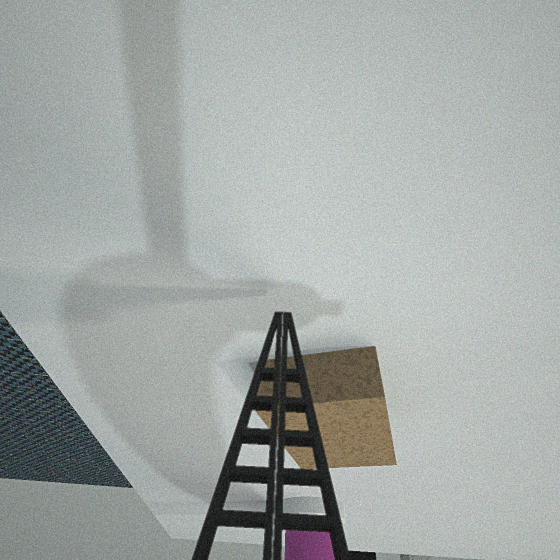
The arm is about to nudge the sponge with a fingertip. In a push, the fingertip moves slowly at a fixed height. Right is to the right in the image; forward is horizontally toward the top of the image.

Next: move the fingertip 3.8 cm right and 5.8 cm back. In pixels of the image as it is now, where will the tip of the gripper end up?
(349, 382)

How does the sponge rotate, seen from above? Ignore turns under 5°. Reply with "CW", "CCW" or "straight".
CW
